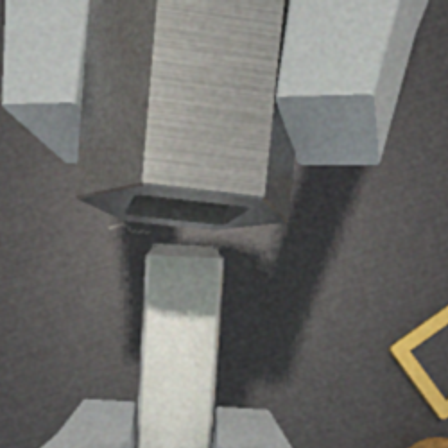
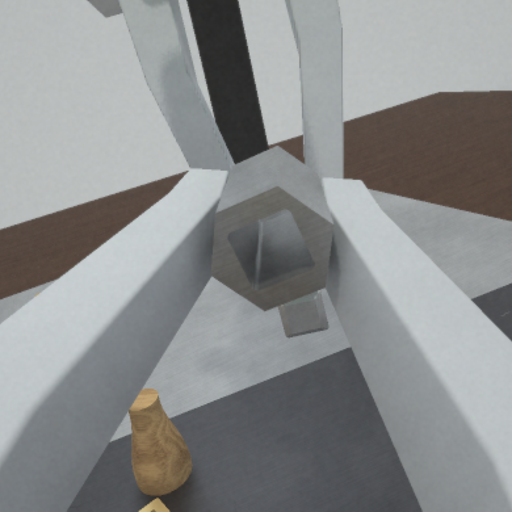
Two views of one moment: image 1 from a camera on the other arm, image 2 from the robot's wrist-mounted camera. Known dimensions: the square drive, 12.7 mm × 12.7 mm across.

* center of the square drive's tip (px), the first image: [185, 247]
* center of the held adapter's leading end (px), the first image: [183, 211]
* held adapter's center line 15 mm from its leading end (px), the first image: [195, 78]
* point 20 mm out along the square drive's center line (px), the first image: [193, 123]
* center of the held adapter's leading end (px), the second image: [272, 192]
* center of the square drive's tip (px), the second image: [303, 317]
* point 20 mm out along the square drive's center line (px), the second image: [308, 354]
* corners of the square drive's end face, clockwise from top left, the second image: [280, 304], [317, 296], [325, 329], [289, 337]
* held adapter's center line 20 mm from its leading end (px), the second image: [272, 216]
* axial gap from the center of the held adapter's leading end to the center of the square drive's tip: 1 mm
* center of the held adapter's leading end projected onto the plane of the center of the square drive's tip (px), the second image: [272, 192]
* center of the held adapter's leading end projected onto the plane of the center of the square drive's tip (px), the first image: [183, 217]

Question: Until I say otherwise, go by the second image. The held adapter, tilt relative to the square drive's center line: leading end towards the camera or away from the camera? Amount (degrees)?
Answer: 2.7 degrees towards

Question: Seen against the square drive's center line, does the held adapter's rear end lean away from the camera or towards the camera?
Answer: away

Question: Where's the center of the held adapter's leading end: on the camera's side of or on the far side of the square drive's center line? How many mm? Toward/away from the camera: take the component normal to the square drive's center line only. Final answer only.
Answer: 37 mm to the camera's side

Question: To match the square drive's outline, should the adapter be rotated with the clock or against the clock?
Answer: with

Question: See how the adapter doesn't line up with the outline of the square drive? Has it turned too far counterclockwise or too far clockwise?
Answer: counterclockwise

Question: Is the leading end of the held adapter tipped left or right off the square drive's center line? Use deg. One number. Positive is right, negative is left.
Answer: 1.4

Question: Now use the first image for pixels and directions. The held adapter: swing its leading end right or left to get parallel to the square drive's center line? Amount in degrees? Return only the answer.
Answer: 1.7 degrees right
